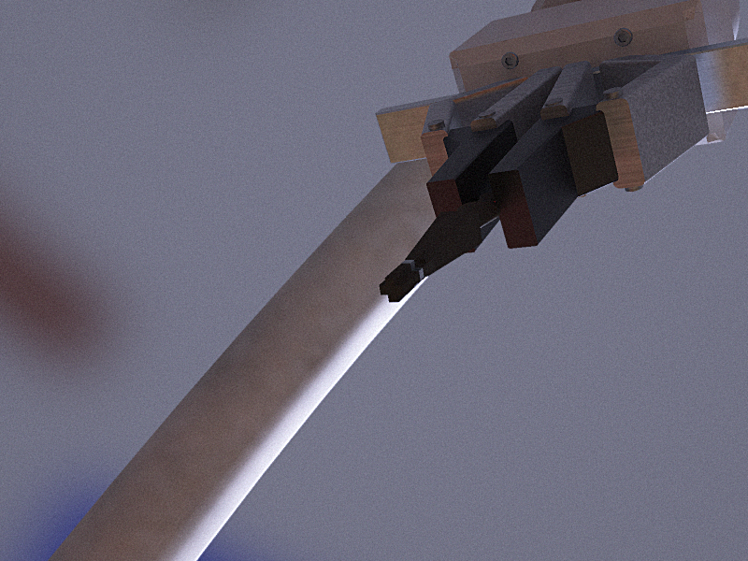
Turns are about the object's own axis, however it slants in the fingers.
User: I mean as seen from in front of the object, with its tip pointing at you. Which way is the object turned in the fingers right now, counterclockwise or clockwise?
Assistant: clockwise
